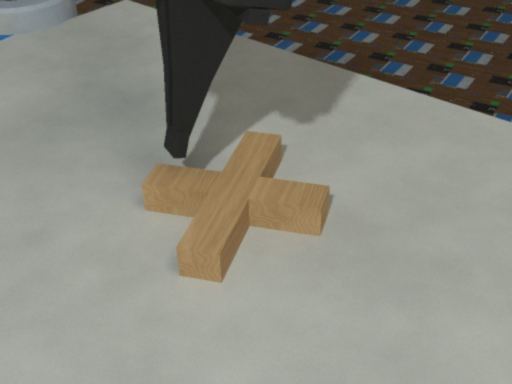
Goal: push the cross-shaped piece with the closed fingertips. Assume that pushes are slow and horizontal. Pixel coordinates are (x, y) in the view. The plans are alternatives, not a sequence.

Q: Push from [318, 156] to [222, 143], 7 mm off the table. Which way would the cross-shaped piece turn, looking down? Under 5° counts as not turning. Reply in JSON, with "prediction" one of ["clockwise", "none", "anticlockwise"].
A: {"prediction": "anticlockwise"}

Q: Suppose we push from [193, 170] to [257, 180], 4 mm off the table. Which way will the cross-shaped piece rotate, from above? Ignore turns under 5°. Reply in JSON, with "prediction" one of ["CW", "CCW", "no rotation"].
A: {"prediction": "CW"}

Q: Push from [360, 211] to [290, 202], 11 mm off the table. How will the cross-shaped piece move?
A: It slides along with almost no turn.
